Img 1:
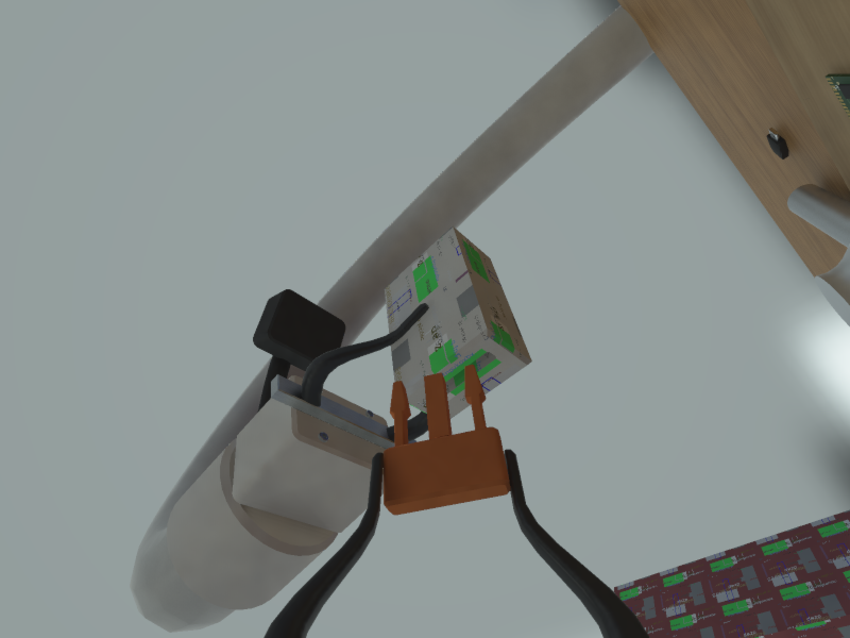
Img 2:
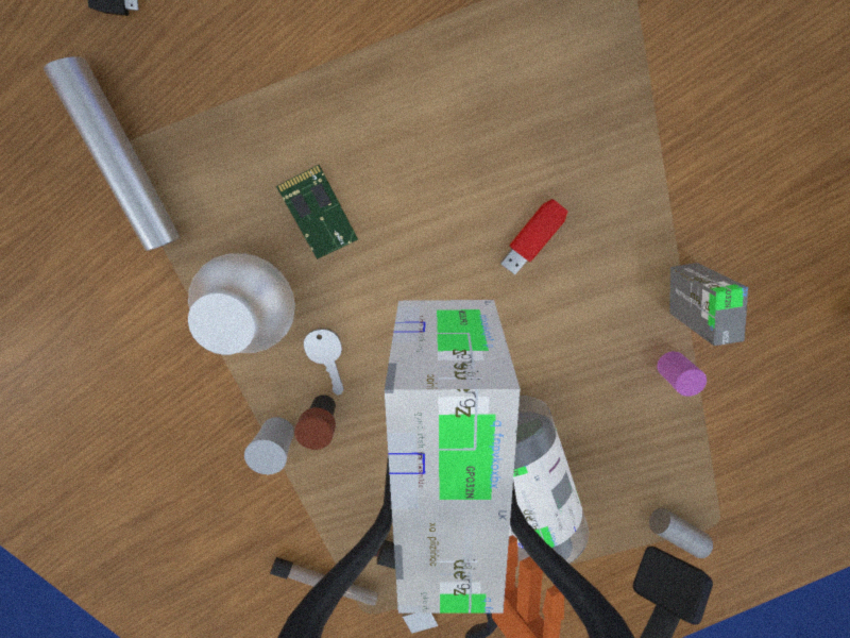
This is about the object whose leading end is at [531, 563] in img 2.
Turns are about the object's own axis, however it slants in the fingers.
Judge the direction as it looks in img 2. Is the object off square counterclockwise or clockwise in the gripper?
clockwise

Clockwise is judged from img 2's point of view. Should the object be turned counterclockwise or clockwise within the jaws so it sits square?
counterclockwise

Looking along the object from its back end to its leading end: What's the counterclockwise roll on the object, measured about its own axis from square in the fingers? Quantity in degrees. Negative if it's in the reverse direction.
14

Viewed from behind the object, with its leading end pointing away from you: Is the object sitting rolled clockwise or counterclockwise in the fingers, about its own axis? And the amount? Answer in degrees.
14° counterclockwise
